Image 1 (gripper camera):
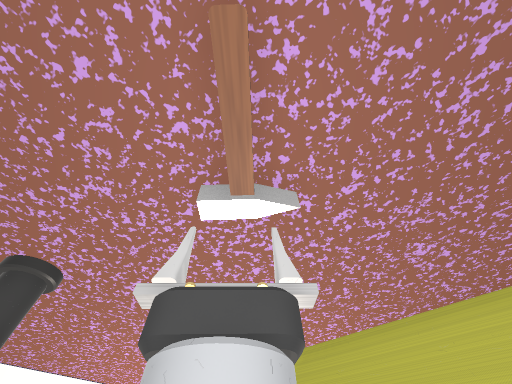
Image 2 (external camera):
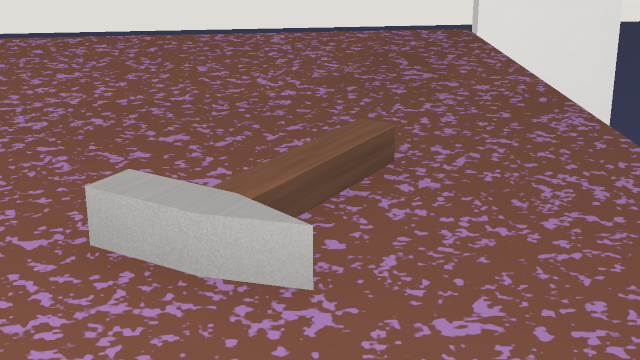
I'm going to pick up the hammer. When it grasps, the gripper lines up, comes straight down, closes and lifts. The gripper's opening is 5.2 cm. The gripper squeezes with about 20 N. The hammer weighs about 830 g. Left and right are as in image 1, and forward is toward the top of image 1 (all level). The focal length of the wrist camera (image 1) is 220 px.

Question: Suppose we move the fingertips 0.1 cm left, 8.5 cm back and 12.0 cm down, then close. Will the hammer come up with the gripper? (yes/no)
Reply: no

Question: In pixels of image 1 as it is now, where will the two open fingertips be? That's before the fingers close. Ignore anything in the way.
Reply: (223, 207) and (261, 207)

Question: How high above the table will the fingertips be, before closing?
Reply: 0.5 cm

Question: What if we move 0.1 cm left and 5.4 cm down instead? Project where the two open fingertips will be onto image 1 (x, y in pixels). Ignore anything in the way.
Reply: (207, 183) and (266, 184)

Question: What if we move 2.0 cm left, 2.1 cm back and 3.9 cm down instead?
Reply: (186, 212) and (244, 213)

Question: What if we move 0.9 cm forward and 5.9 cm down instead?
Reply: (207, 171) and (266, 172)

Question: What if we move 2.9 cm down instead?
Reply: (203, 201) and (268, 201)

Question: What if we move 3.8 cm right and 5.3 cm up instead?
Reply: (250, 305) and (353, 305)

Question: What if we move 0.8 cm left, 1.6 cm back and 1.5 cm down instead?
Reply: (192, 229) and (258, 230)

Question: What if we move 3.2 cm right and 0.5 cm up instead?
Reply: (241, 233) and (318, 234)
